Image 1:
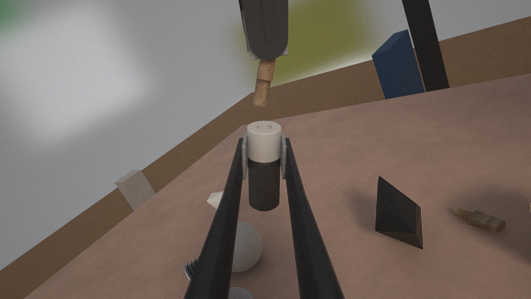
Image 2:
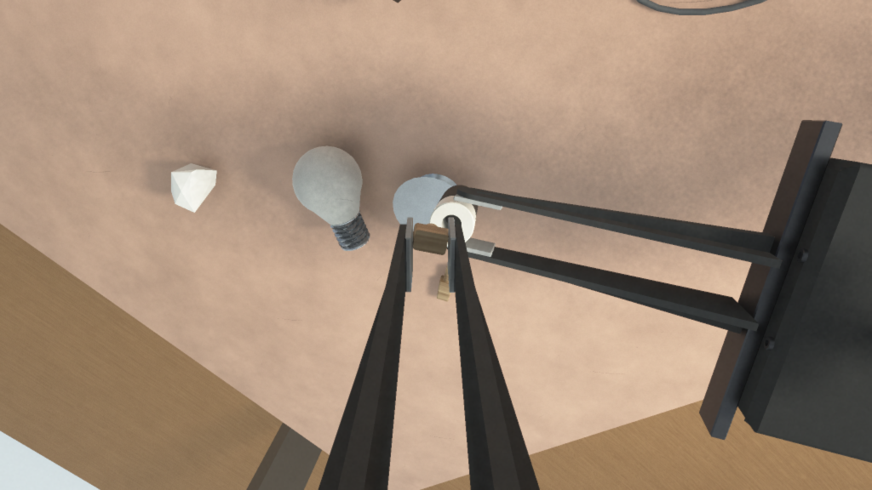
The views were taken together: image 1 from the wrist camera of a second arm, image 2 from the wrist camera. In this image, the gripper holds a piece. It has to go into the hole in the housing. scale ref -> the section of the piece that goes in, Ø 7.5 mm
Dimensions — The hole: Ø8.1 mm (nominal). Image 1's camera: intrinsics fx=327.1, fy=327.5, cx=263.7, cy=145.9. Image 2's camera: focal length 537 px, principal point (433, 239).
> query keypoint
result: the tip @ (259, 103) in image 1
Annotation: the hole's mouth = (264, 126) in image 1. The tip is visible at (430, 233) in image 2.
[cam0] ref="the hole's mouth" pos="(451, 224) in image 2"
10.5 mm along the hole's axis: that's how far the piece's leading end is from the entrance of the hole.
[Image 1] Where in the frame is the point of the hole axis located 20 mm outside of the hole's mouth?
(264, 89)
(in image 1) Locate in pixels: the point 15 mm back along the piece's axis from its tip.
(264, 76)
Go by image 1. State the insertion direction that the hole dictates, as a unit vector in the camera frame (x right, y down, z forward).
[0.00, 0.90, 0.44]
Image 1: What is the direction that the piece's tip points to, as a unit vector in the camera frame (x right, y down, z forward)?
[-0.17, 0.84, 0.51]
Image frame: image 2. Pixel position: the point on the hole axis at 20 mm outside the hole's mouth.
(447, 236)
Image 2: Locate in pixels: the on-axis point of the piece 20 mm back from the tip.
(430, 237)
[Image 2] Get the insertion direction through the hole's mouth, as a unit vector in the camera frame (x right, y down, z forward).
[0.11, -0.24, 0.96]
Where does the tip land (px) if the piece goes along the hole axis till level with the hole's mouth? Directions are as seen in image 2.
(433, 227)
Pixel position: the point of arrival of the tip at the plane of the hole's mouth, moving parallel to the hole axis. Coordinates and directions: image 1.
(259, 122)
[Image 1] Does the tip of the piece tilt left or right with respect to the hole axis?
left
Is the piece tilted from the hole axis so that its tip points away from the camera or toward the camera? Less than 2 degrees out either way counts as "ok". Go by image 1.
away
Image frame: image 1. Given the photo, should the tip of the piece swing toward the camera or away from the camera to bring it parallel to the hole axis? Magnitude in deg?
5 degrees toward
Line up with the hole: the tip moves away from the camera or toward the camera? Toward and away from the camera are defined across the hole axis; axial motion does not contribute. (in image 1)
toward
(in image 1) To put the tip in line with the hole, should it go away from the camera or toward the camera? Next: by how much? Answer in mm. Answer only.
7 mm toward
